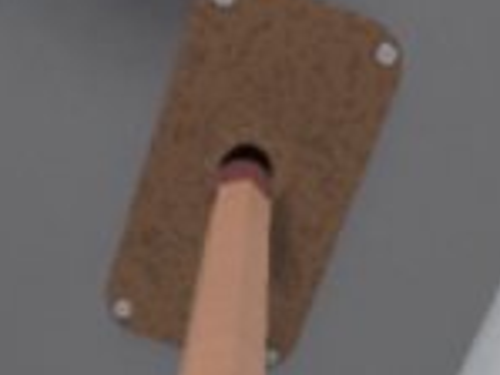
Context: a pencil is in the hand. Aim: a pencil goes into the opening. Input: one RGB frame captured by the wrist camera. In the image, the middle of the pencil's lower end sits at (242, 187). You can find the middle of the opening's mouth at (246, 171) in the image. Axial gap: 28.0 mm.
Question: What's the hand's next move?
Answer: Swing the pencil's rear end 3° right, pivoting on its leading end. Shift the pencil 1.7 mm right and 3.1 mm toward the bottom of the picture. Then slide it straight in.
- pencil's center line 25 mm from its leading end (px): (238, 222)
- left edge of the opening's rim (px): (219, 171)
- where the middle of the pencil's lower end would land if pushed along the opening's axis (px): (238, 156)
